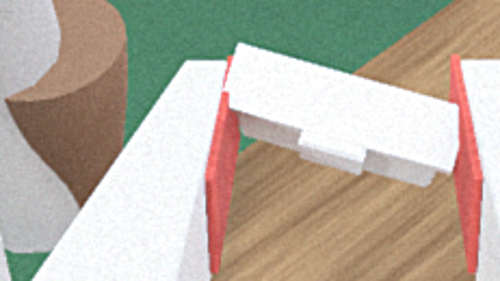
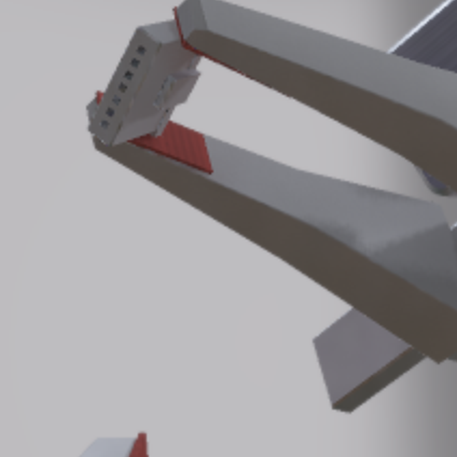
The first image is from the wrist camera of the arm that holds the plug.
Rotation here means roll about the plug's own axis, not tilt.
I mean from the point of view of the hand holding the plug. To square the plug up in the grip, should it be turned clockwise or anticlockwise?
anticlockwise
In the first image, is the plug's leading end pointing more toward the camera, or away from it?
away
